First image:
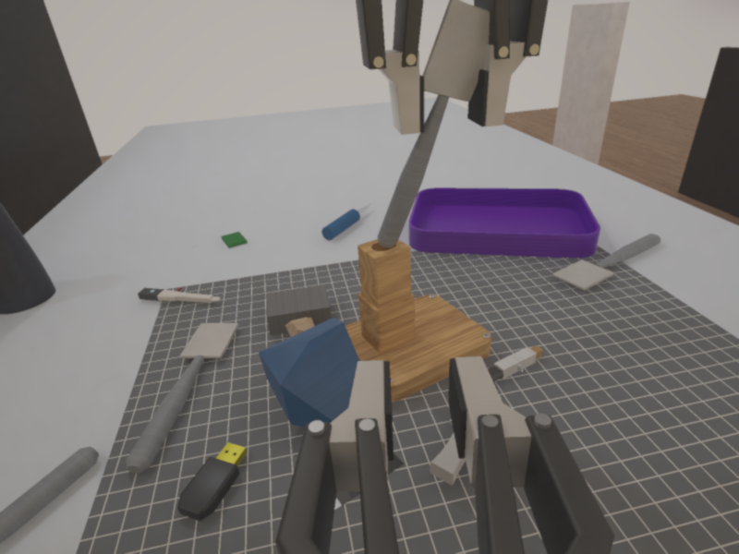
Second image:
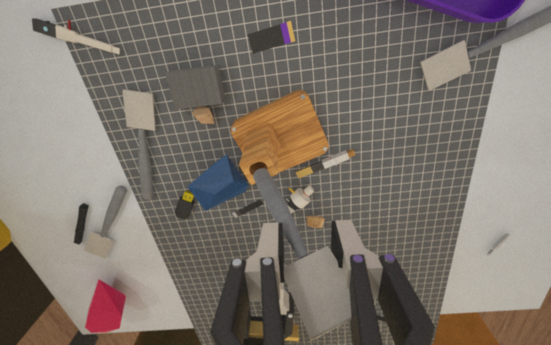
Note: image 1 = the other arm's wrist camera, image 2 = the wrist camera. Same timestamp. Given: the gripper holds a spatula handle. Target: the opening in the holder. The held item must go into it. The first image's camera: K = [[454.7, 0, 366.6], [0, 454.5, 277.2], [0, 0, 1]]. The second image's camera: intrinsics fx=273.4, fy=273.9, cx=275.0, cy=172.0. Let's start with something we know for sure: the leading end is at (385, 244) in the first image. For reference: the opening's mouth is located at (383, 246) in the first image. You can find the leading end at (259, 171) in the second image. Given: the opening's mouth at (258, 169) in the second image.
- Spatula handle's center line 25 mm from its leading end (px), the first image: (399, 209)
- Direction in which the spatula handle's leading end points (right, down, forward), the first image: [-0.30, 0.78, 0.55]
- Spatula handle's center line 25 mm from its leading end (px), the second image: (268, 189)
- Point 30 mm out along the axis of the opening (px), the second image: (255, 188)
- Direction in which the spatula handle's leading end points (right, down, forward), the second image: [-0.33, -0.54, 0.77]
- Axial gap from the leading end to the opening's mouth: 2 mm
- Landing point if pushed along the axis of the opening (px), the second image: (259, 171)
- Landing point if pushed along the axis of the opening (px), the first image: (385, 247)

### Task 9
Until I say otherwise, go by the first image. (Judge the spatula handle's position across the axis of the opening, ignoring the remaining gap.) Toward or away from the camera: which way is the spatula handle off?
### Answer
Toward the camera

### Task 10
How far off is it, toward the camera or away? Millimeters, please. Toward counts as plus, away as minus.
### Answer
+2 mm

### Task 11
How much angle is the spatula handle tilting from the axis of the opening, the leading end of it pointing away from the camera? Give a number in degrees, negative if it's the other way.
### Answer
5

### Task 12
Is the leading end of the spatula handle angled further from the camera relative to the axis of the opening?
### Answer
Yes

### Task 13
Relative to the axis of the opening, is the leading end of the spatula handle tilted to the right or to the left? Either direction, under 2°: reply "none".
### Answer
Left

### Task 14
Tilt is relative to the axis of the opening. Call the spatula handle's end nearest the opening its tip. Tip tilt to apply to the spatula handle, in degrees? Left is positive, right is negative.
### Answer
-21°

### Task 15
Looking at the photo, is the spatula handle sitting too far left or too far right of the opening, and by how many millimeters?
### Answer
Too far right, 1 mm

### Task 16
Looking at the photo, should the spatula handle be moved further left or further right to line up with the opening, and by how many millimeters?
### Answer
Further left, 1 mm

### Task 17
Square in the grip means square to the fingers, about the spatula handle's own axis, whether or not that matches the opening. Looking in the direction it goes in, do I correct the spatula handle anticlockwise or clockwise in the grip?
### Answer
clockwise
